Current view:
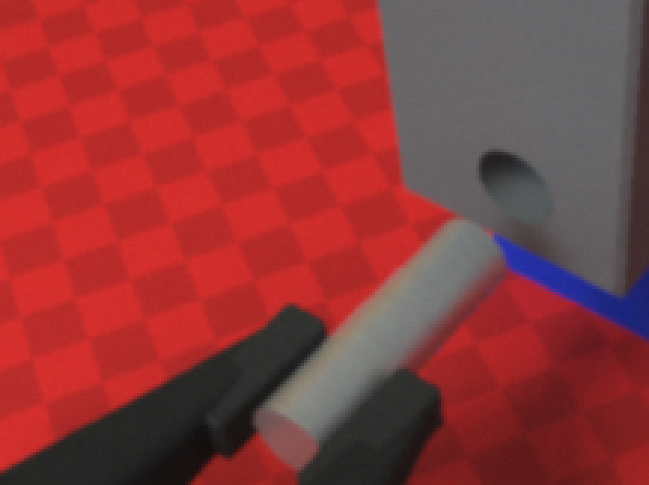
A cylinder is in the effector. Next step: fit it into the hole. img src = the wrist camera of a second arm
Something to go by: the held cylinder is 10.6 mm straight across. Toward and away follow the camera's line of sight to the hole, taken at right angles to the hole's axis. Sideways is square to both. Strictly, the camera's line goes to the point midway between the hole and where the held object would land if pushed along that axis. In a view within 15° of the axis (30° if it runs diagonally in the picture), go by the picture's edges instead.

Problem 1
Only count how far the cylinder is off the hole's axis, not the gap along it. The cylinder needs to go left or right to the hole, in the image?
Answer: Left
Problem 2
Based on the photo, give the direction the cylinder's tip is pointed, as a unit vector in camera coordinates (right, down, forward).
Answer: [0.56, -0.64, 0.52]
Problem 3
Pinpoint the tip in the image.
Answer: (473, 252)
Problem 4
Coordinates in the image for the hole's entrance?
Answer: (515, 187)
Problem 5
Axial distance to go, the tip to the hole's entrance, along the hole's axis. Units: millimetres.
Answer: 10.5 mm
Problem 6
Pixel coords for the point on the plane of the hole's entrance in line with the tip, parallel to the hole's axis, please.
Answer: (519, 203)
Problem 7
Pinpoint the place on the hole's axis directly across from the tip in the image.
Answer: (469, 237)
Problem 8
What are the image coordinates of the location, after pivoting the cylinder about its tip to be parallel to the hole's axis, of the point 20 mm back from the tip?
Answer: (377, 355)
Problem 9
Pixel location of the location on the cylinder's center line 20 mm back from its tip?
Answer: (380, 348)
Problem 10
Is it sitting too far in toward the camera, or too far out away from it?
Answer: Too far out away from it
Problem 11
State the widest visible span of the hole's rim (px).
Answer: 92
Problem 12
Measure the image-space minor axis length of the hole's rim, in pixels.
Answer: 51
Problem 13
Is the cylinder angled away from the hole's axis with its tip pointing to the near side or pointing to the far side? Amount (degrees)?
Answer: 5.4 degrees to the far side
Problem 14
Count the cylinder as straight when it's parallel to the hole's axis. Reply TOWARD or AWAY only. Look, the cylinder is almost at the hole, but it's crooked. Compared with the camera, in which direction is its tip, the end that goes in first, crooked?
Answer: AWAY
